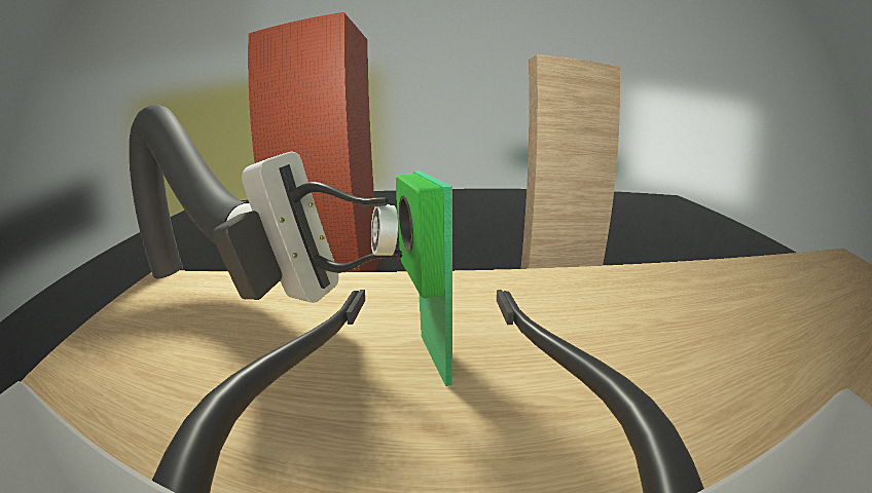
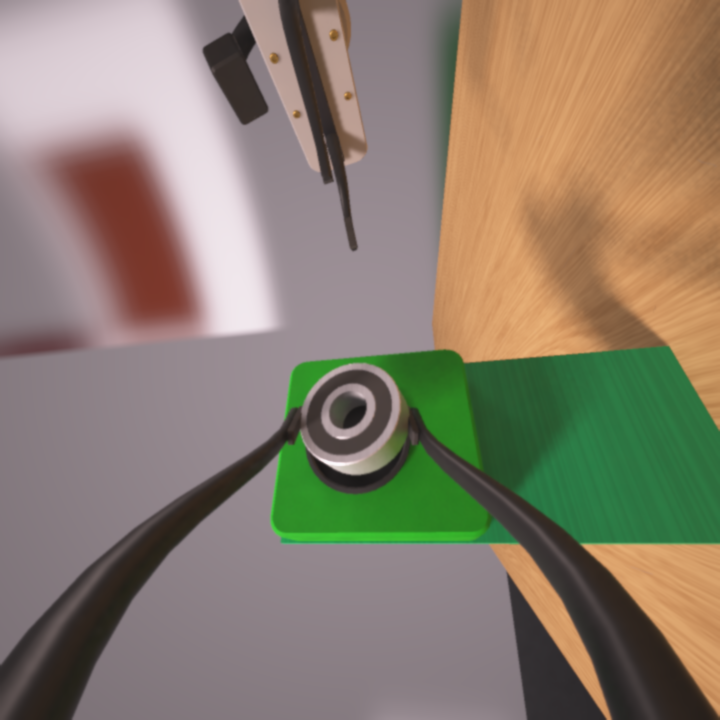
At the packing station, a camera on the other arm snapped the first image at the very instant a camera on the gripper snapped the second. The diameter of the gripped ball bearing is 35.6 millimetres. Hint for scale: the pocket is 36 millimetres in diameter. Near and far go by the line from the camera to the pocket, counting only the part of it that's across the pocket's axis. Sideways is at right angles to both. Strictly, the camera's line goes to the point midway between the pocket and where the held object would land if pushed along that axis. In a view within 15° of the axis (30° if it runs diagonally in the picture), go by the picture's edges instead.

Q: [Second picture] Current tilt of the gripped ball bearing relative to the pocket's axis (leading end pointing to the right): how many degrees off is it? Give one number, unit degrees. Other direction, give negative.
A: 9
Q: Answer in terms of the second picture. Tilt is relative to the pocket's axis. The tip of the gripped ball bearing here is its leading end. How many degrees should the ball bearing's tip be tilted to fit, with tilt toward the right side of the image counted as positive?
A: -9°
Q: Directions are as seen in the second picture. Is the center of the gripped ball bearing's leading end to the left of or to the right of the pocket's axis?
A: right
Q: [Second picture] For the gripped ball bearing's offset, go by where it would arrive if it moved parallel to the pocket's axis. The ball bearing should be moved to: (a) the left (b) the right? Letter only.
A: a
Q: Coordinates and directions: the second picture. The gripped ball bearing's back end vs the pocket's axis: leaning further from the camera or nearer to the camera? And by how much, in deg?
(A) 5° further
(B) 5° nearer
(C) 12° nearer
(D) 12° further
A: A
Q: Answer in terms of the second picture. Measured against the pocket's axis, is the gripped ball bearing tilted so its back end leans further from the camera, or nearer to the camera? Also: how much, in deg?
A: further, 5°
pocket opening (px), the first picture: [404, 223]
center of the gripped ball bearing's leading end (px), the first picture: [391, 230]
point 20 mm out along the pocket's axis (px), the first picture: [377, 227]
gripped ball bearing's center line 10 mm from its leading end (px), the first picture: [377, 229]
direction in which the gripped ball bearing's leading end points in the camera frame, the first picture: [0.93, 0.03, 0.36]
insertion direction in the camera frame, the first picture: [0.95, -0.13, 0.28]
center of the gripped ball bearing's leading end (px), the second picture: [360, 423]
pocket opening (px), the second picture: [356, 437]
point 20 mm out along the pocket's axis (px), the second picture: [345, 416]
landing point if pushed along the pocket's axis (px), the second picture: [365, 432]
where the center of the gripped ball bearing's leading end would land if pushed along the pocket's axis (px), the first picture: [405, 228]
